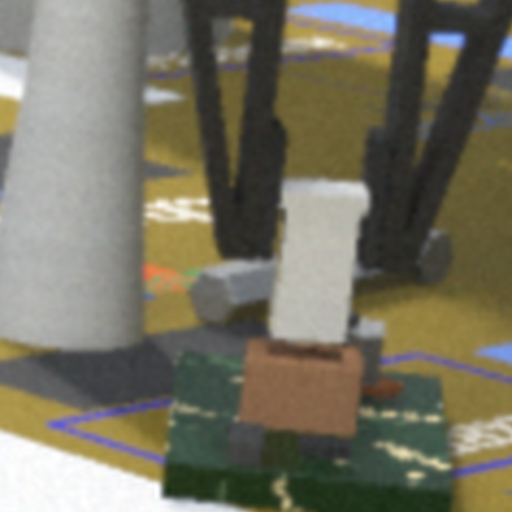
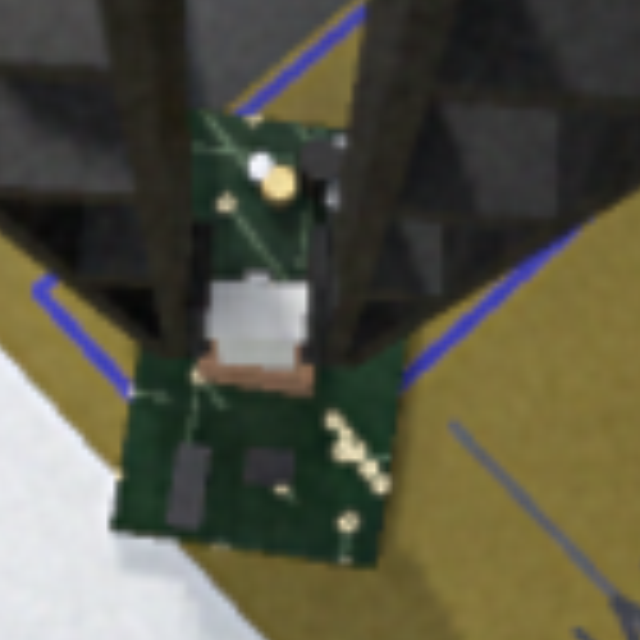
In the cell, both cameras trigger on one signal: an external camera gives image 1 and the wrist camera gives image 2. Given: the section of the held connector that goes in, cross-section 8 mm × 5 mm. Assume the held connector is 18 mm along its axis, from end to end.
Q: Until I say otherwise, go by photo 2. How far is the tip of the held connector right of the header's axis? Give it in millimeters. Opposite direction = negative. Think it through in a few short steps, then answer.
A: Leading end at (258, 344), header at (261, 329)
Gap along the axis ≈ 2.4 mm
Pushed straight in, it lands at (258, 349)
Its miss has a component of 3.2 px left
Scale that way ≈ 8.96 px/mm
Offset = 3.2 / 8.96 = 0.4 mm
Final answer: -0.4
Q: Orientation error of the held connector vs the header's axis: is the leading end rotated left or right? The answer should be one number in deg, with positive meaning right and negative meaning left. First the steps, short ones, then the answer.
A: Leading end at (258, 344)
10 mm back along its center line: (258, 326)
If it were straight, that would be at (259, 320)
The difference has a component of 1.2 px left
At about 9.64 px/mm, that's 1.2 / 9.64 = 0.1 mm
Its back end leans asin(0.1 / 10) = 1° that way, so its leading end points right
Final answer: 1
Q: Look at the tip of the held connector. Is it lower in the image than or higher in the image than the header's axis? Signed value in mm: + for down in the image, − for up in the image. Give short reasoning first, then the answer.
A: Leading end at (258, 344), header at (261, 329)
Gap along the axis ≈ 2.4 mm
Pushed straight in, it lands at (258, 349)
Its miss has a component of 20.3 px down in the image
Scale that way ≈ 8.7 px/mm
Offset = 20.3 / 8.7 = 2.3 mm
Final answer: 2.3
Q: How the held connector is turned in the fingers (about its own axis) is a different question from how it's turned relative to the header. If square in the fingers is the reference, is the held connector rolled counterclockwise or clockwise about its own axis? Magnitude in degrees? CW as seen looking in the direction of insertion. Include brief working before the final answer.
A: Across its leading end, its midline runs from (222, 342) to (294, 346)
Square in the fingers, that would run from (222, 342) to (294, 346)
So it's rolled about 0°
Final answer: 0°
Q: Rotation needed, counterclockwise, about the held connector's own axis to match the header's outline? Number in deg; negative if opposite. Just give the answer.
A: -5
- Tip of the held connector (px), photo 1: (306, 336)
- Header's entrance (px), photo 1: (304, 352)
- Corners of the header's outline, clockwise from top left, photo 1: (267, 343), (341, 350), (342, 361), (266, 354)
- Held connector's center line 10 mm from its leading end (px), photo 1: (315, 253)
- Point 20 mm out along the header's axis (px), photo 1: (323, 183)
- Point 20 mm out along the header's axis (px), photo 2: (263, 278)
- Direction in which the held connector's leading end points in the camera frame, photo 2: [0.01, 0.12, 0.99]
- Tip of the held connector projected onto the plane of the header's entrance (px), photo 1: (304, 357)
